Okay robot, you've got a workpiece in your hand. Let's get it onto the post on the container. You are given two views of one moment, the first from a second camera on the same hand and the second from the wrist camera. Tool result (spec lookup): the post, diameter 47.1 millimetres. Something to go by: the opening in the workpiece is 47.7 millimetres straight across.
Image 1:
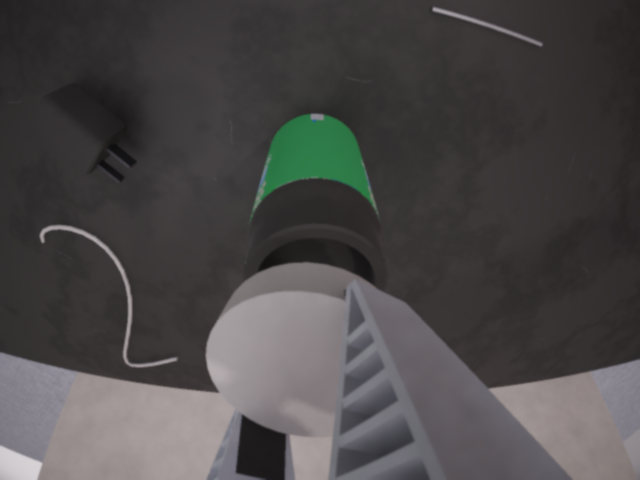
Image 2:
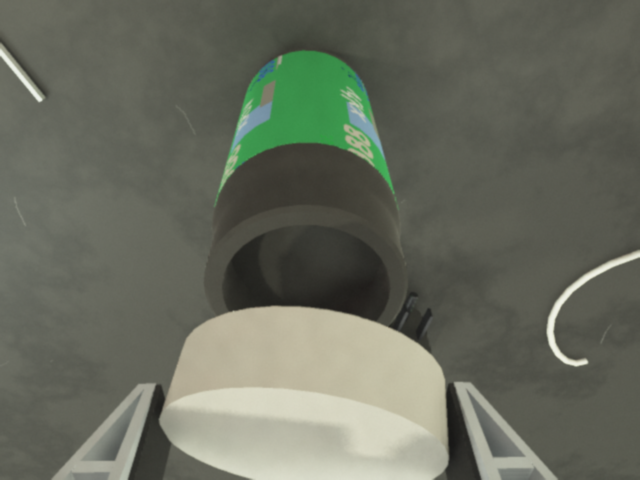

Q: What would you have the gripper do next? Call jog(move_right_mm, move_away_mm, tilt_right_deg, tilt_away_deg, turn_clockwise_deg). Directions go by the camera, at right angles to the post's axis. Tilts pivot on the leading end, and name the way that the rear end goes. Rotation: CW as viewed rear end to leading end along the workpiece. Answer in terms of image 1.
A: jog(1.6, -0.2, 6, 13, 0)
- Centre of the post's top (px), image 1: (315, 286)
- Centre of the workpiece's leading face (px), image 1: (310, 343)
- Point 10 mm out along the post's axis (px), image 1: (315, 309)
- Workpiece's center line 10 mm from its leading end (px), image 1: (305, 367)
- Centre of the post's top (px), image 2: (306, 293)
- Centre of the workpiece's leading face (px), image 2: (311, 377)
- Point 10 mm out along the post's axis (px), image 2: (306, 325)
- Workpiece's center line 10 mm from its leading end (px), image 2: (304, 429)
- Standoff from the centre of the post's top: 22.7 mm
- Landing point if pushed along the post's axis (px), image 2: (310, 297)
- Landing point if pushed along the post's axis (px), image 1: (310, 287)

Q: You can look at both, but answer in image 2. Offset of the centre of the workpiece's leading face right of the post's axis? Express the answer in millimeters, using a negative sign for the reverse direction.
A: 1.0

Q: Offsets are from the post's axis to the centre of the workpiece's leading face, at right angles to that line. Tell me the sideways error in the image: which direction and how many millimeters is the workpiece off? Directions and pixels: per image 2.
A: Right, 1.0 mm
